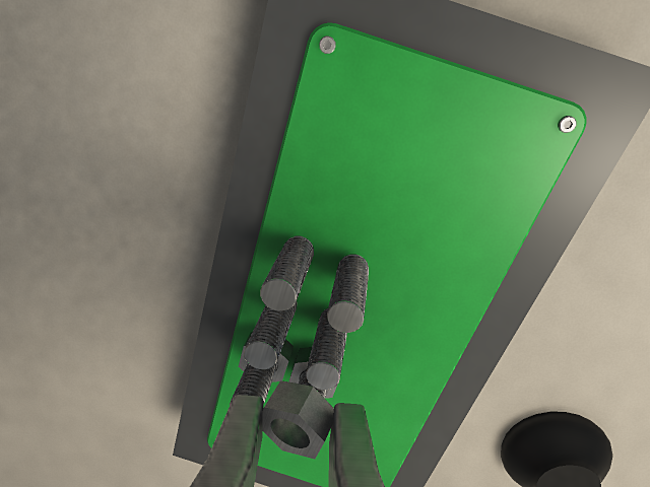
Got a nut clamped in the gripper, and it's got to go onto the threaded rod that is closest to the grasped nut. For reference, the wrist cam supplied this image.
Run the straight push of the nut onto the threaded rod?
Not yet. Tilt the nut's back end 13 degrees to the right and 13 degrees toward the viewer, pivoting on its leading end. Shift the nut 2.9 mm to the right and 0.7 mm away from the viewer. Then guide it straight on.

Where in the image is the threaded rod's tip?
[322, 376]

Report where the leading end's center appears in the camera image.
[305, 405]

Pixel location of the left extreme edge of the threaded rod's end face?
[305, 372]

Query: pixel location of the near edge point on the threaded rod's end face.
[325, 363]

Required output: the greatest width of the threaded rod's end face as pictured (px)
34

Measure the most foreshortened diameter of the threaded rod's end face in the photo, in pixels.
27

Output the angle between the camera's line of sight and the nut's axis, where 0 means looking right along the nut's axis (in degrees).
59

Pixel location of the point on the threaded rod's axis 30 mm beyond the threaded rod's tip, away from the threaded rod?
[303, 470]

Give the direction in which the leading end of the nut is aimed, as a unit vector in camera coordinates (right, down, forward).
[0.38, -0.52, 0.77]

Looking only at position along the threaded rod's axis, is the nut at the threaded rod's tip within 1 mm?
No

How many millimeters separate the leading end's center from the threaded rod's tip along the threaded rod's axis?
12.3 mm

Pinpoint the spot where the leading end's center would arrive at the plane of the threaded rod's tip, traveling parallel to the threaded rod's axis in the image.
[312, 372]

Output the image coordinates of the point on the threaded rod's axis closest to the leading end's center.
[315, 409]

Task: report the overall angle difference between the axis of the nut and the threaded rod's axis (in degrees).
18
